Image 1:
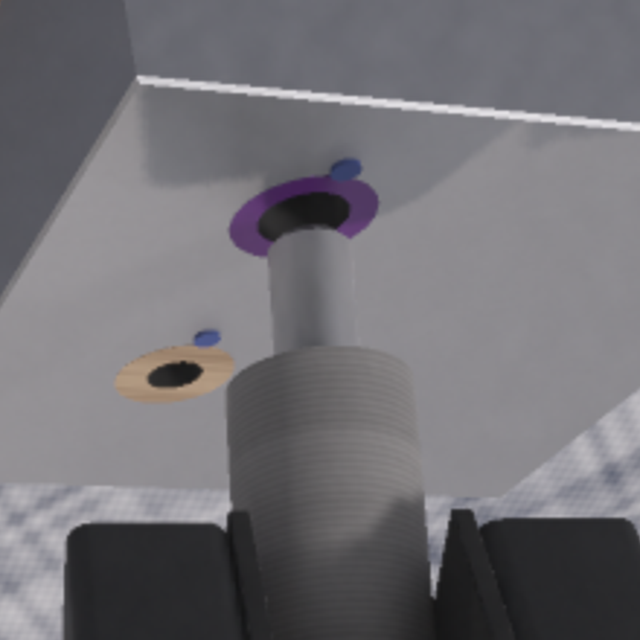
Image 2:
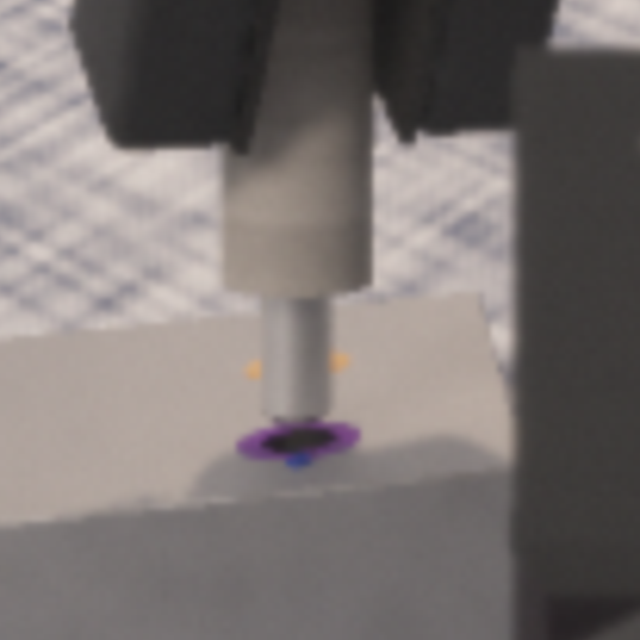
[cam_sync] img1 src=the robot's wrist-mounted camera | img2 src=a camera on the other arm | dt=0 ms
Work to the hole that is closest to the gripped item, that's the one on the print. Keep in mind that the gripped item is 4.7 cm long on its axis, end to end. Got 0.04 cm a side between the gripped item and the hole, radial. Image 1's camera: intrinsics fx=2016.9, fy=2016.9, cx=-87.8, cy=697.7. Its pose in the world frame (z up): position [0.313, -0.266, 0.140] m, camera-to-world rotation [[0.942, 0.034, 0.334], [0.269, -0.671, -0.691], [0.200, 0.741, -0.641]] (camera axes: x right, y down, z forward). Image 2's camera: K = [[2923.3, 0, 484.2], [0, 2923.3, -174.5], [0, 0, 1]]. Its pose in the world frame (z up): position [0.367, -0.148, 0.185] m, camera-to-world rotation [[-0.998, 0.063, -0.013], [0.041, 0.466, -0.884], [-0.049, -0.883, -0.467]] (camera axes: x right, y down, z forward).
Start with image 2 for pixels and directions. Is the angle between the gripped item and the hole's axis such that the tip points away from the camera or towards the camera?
towards

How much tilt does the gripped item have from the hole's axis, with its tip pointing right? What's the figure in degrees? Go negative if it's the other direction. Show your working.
Tip at [296, 420]
30 mm back along its center line: [297, 42]
If it were straight, that would be at [262, 46]
The difference has a component of 35.6 px right
At about 12.8 px/mm, that's 35.6 / 12.8 = 2.8 mm
Its rear end leans asin(2.8 / 30) = 5° that way, so its tip points left
Answer: -5

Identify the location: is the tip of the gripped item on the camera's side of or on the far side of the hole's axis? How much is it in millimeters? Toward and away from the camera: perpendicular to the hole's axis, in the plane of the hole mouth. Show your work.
Image 2: tip at [296, 420], hole at [299, 440]
Image 1: tip at [308, 239], hole at [303, 217]
Let g be the gap along the axis, d the offset away from image 2's camera, and s the offset to the right in image 2
s ≈ -0.1 mm
In image 2 it looks 1.6 mm out along the axis: 0.96 g + 0.29 d = 1.6
In image 1 it looks 0.1 mm across the axis (right is positive): -0.51 d - 0.86 s = 0.1
Solving: g = 1.7 mm, d = 0.0 mm
Answer: 0.0 mm
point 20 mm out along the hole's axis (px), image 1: [354, 489]
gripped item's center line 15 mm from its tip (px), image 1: [322, 445]
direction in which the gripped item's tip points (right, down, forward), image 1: [0.00, -0.95, 0.30]
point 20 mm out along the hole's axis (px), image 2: [276, 193]
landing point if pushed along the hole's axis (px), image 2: [298, 441]
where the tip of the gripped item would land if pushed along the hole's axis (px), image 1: [304, 217]
